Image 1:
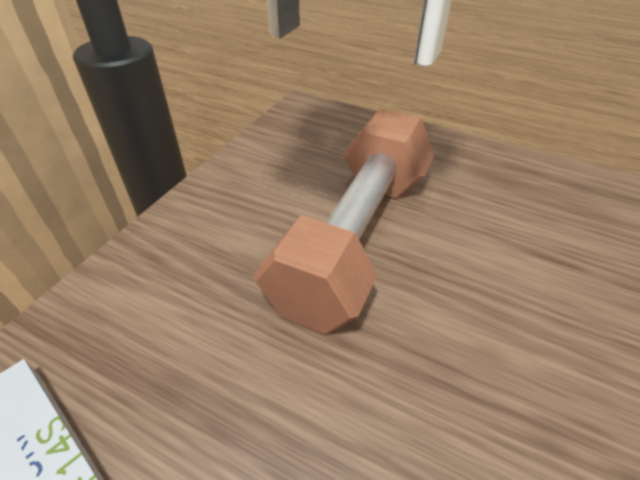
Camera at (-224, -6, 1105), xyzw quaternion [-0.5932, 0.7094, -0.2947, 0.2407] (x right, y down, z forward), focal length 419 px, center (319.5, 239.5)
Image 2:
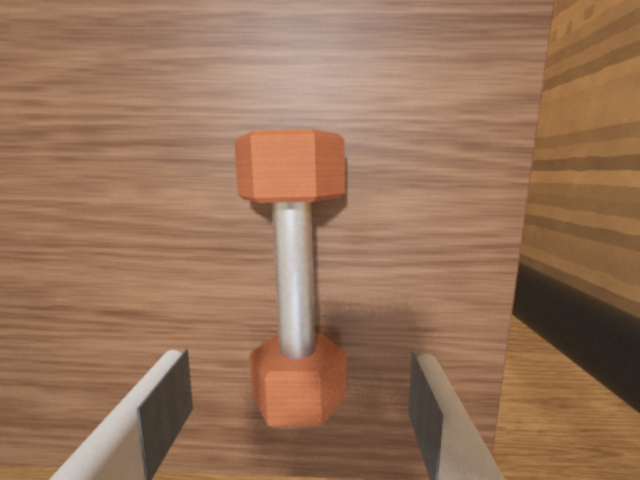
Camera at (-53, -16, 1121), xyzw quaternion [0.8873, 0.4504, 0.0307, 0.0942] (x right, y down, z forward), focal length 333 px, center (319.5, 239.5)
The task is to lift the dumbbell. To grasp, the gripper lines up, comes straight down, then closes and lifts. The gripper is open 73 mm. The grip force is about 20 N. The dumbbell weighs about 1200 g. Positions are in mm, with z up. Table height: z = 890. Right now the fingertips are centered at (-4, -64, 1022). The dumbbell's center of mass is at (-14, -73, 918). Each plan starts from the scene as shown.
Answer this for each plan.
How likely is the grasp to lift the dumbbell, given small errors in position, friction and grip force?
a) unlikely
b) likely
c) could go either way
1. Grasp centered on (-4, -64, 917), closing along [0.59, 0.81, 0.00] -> c
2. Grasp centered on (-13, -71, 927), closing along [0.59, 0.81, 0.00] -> a
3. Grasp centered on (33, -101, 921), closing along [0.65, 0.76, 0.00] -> a
